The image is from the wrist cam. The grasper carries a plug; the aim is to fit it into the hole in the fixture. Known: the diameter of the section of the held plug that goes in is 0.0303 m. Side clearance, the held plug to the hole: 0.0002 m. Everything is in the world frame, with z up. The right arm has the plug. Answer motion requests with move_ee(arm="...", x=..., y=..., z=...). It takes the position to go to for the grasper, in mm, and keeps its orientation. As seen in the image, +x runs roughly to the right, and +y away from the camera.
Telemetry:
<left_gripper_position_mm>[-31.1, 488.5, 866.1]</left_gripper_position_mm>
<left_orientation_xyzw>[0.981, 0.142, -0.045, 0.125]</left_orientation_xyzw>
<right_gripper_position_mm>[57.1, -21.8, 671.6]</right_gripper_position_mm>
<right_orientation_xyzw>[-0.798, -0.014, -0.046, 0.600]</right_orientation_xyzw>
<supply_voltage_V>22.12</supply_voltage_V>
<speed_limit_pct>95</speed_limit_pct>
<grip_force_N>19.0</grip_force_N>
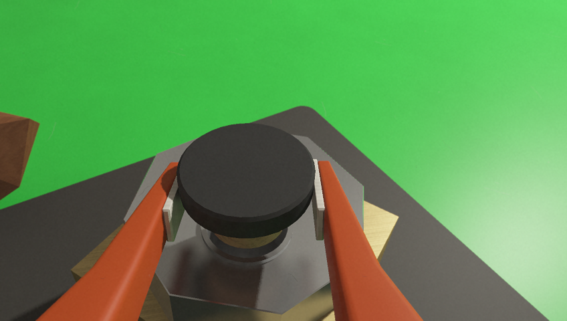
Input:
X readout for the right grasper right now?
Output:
57.1
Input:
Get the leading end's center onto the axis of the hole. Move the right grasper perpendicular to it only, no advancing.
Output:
move_ee(arm="right", x=57.1, y=-15.1, z=671.6)
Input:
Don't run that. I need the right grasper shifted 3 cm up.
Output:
move_ee(arm="right", x=57.1, y=-21.8, z=701.6)
